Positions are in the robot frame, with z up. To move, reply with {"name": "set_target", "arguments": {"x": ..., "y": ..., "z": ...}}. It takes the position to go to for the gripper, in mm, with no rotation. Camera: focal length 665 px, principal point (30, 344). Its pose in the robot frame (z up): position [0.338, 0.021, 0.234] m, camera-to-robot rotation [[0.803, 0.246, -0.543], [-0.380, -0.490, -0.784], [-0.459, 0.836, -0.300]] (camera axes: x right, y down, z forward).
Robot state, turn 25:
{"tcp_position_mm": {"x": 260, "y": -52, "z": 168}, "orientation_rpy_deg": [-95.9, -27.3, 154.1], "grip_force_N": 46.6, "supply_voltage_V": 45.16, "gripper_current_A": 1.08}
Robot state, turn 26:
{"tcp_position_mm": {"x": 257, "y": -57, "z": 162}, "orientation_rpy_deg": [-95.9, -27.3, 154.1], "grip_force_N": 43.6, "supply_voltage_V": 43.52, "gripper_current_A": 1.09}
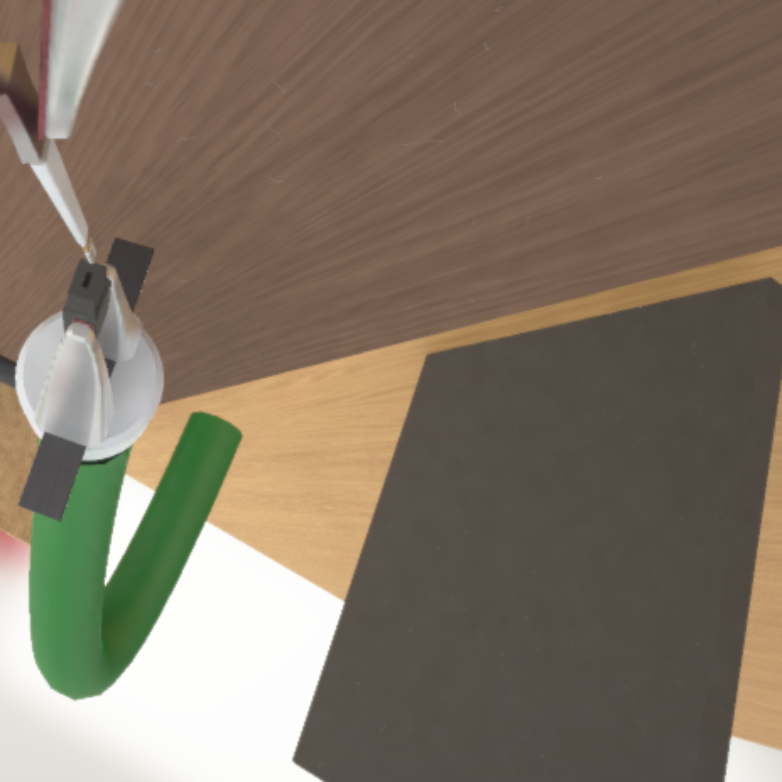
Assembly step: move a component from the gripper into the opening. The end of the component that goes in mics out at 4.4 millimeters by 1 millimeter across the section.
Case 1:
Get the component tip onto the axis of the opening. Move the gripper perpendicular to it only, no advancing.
{"name": "set_target", "arguments": {"x": 255, "y": -56, "z": 163}}
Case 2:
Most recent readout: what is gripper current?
1.09 A
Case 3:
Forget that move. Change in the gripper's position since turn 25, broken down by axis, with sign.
{"x": -3, "y": -5, "z": -6}
